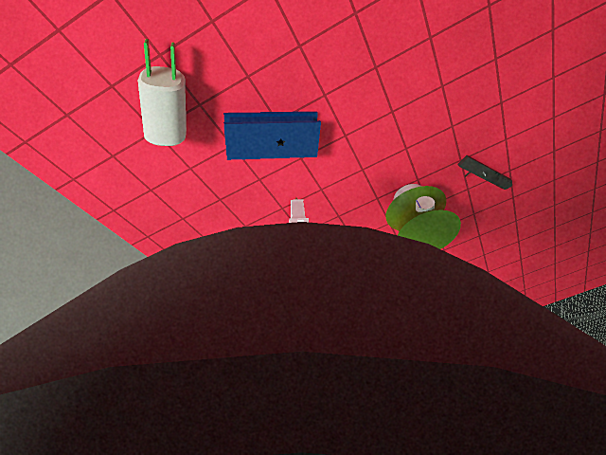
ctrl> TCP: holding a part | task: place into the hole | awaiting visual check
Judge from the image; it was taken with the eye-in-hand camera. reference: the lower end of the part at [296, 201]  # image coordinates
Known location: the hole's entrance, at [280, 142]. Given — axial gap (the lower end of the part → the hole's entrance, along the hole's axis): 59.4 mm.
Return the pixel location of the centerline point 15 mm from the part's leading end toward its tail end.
[297, 212]
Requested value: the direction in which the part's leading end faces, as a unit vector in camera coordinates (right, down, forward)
[-0.05, -0.43, 0.90]
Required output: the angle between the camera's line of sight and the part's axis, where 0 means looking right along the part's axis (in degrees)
22°
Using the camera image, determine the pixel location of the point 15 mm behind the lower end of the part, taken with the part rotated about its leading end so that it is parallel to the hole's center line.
[300, 221]
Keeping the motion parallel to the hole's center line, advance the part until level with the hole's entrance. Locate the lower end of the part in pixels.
[283, 139]
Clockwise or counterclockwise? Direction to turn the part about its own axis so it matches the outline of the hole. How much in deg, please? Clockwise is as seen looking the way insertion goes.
Unclear from this view: probably between 32° clockwise and 3° counterclockwise. I'd look again from closer, or from another side.
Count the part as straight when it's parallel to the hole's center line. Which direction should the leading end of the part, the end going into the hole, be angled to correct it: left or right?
left
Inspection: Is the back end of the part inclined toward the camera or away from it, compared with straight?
The back end is inclined 20° toward the camera.
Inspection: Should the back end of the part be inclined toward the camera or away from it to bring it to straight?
The back end should be inclined 20° away from the camera.
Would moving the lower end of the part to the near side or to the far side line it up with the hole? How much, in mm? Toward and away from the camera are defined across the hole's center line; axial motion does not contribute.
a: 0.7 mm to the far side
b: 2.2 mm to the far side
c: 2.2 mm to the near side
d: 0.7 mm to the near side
b
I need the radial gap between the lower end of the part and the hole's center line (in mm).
3.3 mm
